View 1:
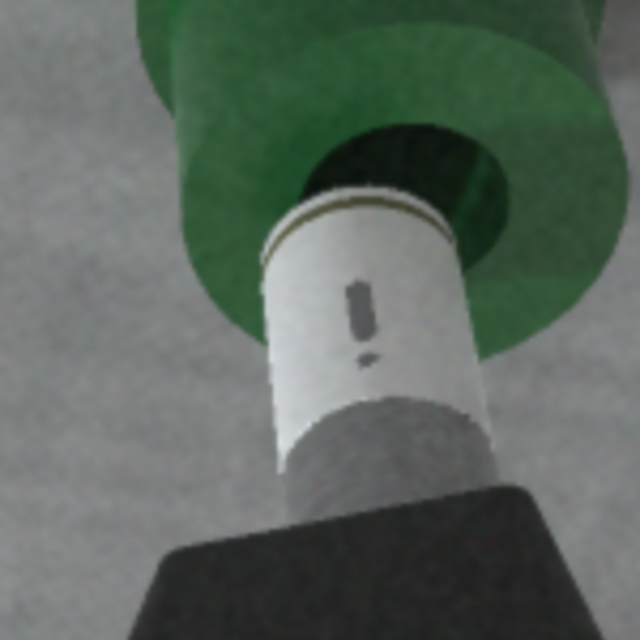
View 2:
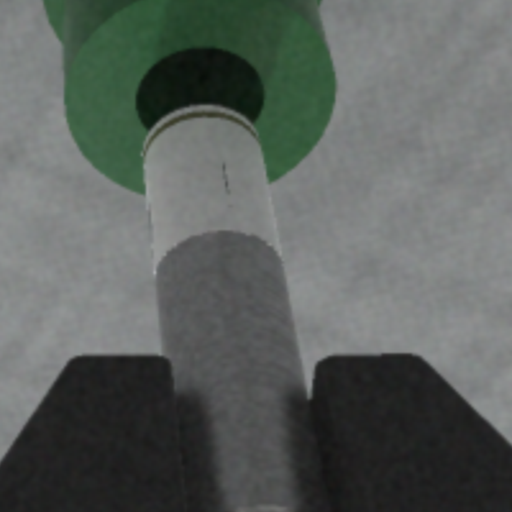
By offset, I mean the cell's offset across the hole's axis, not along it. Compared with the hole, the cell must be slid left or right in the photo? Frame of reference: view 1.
Right
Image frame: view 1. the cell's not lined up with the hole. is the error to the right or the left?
to the left
